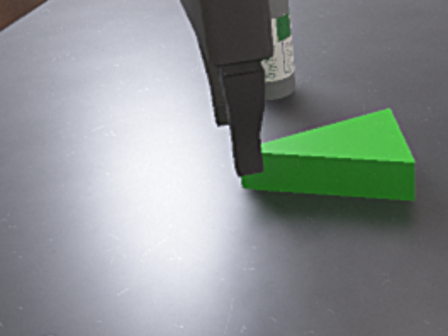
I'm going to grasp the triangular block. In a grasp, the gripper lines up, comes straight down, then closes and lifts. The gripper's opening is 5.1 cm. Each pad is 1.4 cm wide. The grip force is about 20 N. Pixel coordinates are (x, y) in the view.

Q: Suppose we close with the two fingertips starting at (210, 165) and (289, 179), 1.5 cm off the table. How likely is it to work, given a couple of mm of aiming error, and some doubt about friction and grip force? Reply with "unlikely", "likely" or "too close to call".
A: unlikely
